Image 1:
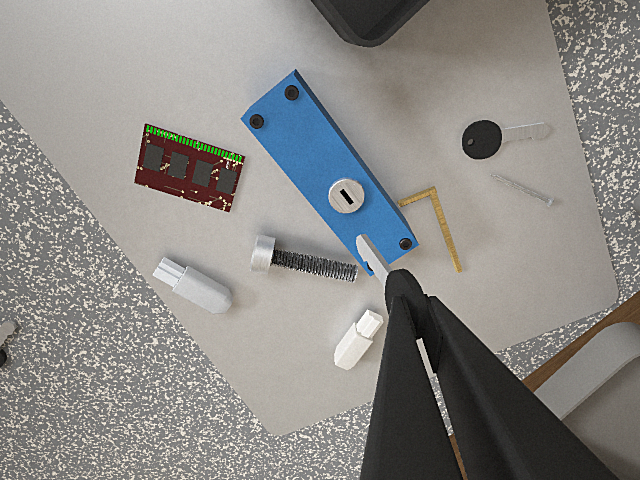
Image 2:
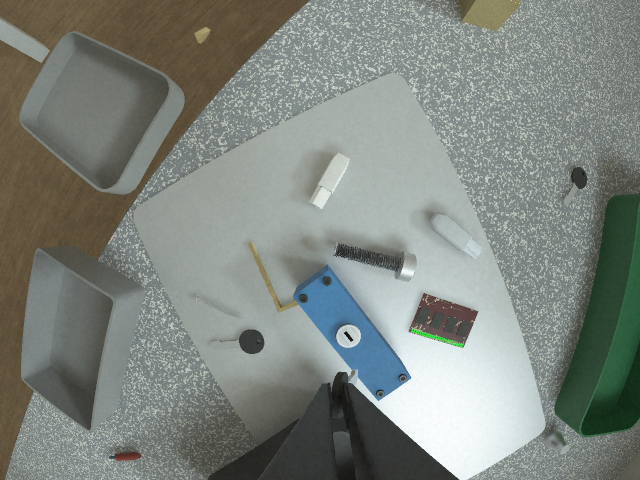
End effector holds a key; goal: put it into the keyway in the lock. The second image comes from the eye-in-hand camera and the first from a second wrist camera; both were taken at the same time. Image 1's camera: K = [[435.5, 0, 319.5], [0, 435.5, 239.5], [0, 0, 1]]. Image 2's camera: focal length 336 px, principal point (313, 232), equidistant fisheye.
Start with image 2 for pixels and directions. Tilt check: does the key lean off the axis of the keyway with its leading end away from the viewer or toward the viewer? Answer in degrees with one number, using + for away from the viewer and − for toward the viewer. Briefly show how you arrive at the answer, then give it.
Leading end at (356, 374)
30 mm back along its center line: (343, 390)
If it were straight, that would be at (361, 399)
The difference has a component of 11.6 px toward the viewer
At about 1.76 px/mm, that's 11.6 / 1.76 = 6.6 mm
Its back end leans asin(6.6 / 30) = 13° that way, so its leading end points away from the viewer
Answer: 13

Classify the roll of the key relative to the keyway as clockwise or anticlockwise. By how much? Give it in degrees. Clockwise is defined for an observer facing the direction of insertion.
Clockwise, 37°

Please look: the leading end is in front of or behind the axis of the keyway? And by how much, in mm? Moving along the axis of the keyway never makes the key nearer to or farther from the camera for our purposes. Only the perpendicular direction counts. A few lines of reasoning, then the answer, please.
Image 2: leading end at (356, 374), keyway at (348, 336)
Image 1: leading end at (358, 239), keyway at (346, 196)
Let g be the gap along the axis, d the offset away from image 2's camera, and s the offset to the right in image 2
s ≈ -0.8 mm
In image 2 it looks 22.0 mm out along the axis: 0.33 g + 0.94 d = 22.0
In image 1 it looks 16.8 mm out along the axis: 0.35 g - 0.94 d = 16.8
Solving: g = 57.1 mm, d = 3.4 mm
Answer: Behind, 3.4 mm

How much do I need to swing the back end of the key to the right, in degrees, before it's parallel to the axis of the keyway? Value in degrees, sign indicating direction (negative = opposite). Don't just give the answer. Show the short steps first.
Leading end at (356, 374)
30 mm back along its center line: (343, 390)
If it were straight, that would be at (361, 399)
The difference has a component of 15.5 px to the left
At about 2.1 px/mm, that's 15.5 / 2.1 = 7.4 mm
Its back end leans asin(7.4 / 30) = 14° that way, so its leading end points to the right
Answer: 14
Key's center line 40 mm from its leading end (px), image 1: (408, 310)
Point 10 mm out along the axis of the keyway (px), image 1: (348, 204)
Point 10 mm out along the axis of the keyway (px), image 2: (349, 341)
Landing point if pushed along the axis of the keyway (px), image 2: (348, 340)
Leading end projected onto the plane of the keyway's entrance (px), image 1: (347, 190)

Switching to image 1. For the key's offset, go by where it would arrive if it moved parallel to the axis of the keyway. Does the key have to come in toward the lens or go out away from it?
out

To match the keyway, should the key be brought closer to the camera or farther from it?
Farther
